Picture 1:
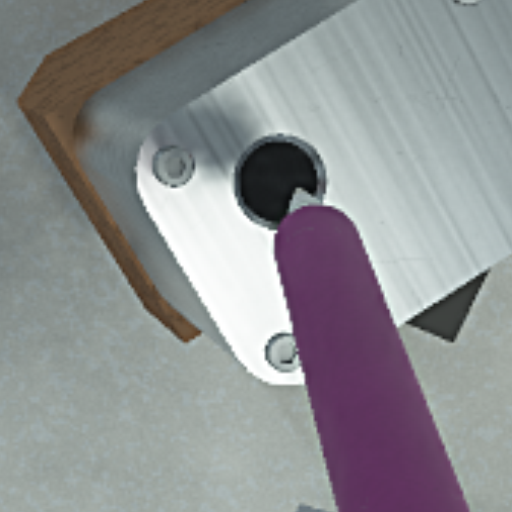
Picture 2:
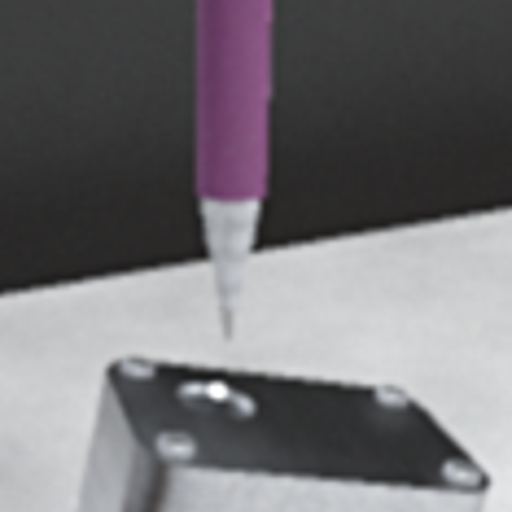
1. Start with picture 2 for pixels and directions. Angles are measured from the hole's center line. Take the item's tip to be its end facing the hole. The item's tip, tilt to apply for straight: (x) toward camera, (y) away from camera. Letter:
x
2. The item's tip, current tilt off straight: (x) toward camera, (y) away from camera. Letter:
y
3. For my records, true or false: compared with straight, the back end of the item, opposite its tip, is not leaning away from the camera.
True
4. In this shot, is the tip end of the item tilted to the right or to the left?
It's tilted to the right.
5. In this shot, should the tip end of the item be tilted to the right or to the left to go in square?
It should be tilted to the left.
